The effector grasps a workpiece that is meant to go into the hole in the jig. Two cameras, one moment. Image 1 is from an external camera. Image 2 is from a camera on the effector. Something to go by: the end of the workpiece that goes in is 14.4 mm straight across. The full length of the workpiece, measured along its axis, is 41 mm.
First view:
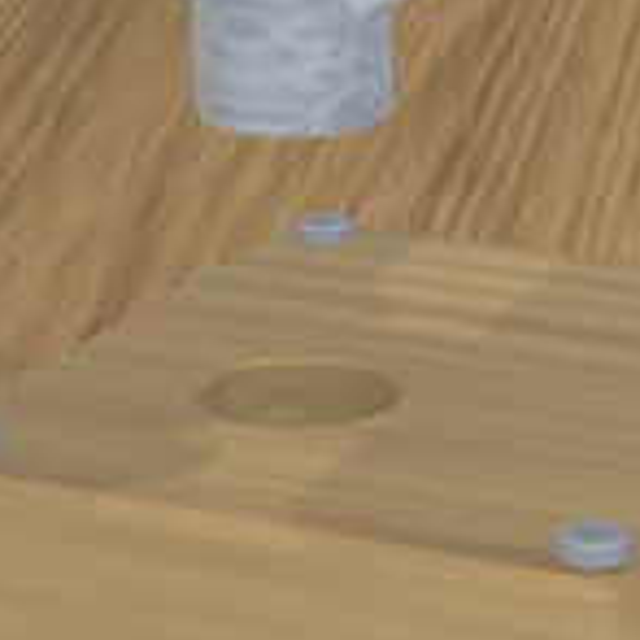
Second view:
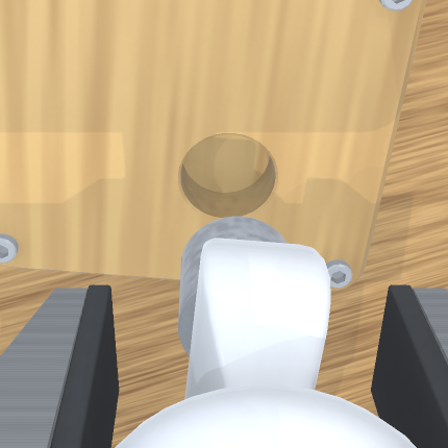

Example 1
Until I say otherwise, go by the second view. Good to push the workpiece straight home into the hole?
Yes. It's lined up and straight, so guide it straight in.
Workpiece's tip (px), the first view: (294, 113)
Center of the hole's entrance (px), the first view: (298, 390)
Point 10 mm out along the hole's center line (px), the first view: (295, 264)
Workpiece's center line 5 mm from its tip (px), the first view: (292, 45)
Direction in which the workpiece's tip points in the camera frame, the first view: [-0.01, 0.89, 0.45]
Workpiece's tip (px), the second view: (236, 261)
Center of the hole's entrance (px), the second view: (228, 178)
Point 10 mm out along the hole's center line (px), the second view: (231, 212)
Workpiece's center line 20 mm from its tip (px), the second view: (248, 393)
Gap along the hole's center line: 21.6 mm
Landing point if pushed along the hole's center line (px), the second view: (228, 177)
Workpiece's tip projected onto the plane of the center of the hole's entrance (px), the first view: (301, 391)
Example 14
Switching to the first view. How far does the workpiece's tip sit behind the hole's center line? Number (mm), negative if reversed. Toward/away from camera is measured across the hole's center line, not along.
-0.1
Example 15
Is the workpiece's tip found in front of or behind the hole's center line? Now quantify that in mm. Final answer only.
In front, 0.1 mm
